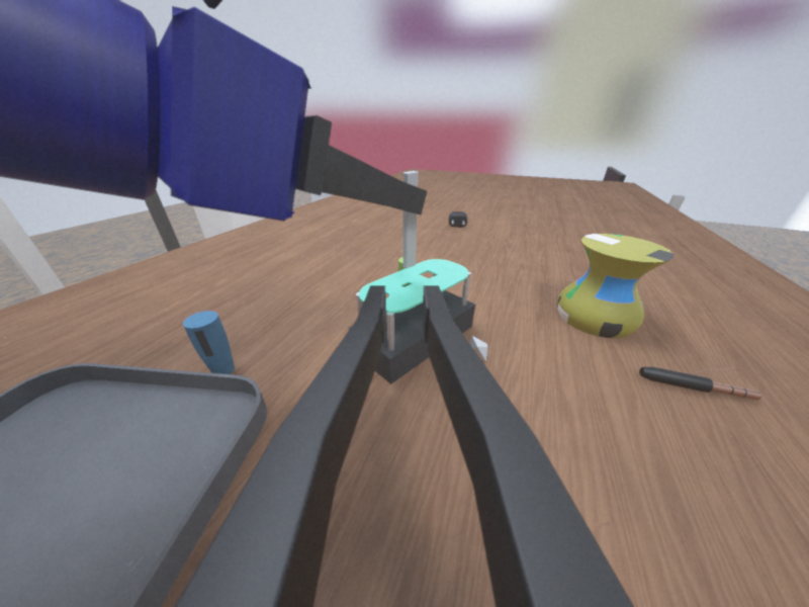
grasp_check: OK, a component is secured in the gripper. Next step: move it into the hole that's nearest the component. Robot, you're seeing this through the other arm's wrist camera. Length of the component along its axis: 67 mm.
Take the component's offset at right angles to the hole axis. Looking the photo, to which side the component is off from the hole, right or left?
Right

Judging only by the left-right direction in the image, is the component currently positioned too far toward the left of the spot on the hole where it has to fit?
No
